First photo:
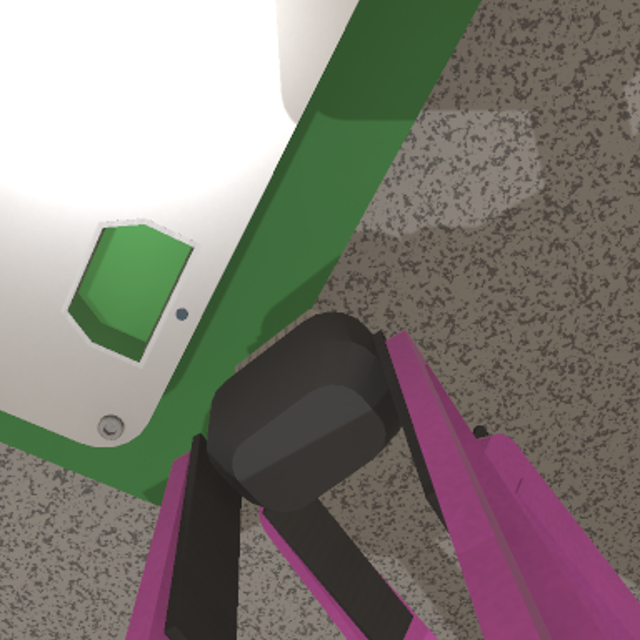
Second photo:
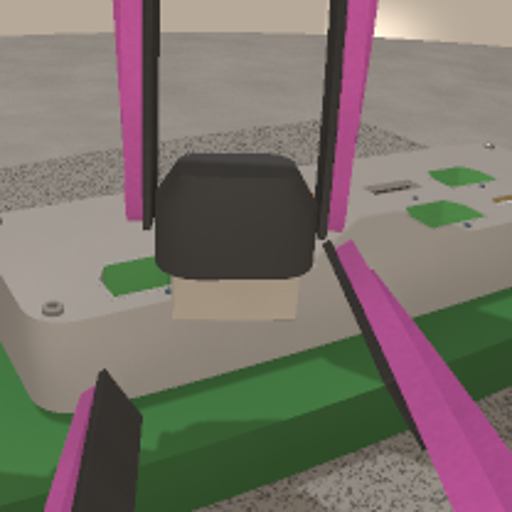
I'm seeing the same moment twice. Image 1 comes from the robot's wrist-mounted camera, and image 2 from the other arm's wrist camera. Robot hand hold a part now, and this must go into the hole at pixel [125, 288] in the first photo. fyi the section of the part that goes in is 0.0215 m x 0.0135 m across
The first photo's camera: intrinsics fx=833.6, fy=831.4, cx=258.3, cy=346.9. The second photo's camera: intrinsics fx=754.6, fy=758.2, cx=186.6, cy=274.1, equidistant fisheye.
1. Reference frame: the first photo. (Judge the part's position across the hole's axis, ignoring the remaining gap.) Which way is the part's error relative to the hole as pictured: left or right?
Right

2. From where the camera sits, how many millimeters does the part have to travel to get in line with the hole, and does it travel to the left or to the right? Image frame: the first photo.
29.0 mm, to the left
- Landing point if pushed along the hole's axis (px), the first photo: (297, 350)
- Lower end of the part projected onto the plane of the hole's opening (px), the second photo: (228, 335)
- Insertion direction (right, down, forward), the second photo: [-0.02, 0.89, 0.45]
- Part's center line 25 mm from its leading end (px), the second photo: (237, 170)
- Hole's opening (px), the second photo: (149, 272)

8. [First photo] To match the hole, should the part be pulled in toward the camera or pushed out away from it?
Pulled in

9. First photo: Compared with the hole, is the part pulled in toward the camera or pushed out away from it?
Pushed out
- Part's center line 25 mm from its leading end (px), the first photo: (307, 446)

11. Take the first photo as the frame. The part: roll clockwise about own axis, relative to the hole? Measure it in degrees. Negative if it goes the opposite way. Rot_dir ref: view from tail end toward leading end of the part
24

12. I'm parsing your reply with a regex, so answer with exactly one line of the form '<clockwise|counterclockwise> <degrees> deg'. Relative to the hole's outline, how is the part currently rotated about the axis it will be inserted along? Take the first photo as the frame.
clockwise 24 deg
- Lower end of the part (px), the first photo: (299, 367)
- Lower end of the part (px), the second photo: (230, 302)
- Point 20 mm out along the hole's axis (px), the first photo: (104, 335)
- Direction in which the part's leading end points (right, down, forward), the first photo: [0.00, -0.39, 0.92]
